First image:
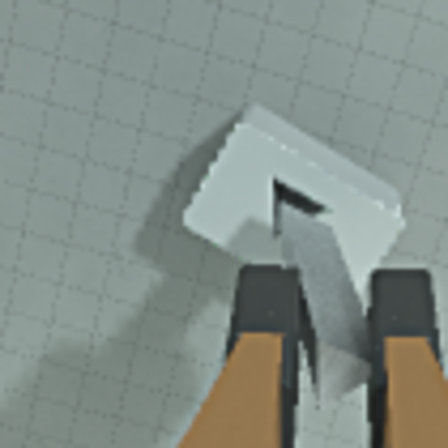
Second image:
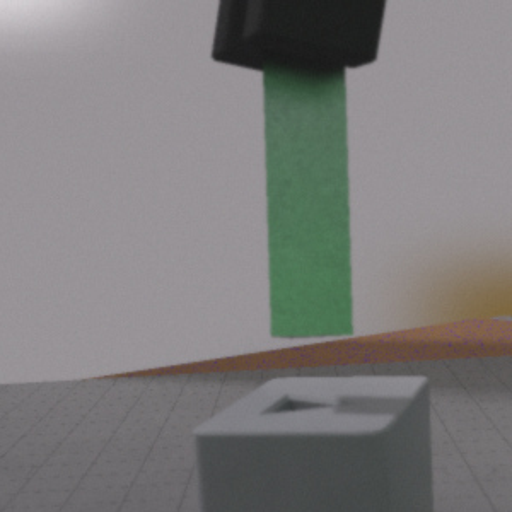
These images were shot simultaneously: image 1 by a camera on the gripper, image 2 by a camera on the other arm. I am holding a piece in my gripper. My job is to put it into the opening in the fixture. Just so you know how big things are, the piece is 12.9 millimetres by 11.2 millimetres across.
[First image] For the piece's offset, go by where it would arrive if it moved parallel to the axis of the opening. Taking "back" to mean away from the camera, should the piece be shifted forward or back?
forward

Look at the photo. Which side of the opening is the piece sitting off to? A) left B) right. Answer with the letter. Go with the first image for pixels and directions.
B

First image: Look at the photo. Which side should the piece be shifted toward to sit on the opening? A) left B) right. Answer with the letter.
A

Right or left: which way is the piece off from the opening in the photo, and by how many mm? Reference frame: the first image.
Right, 2.1 mm

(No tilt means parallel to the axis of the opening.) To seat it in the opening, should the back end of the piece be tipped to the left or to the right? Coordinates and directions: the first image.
left

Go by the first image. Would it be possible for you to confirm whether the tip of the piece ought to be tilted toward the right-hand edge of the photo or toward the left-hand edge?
It ought to be tilted toward the right-hand edge.

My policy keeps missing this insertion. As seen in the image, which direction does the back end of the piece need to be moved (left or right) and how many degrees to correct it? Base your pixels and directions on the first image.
Left, 9 degrees

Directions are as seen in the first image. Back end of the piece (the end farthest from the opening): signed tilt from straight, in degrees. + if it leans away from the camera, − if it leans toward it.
3°

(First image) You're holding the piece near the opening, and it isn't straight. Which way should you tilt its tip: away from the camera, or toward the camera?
away
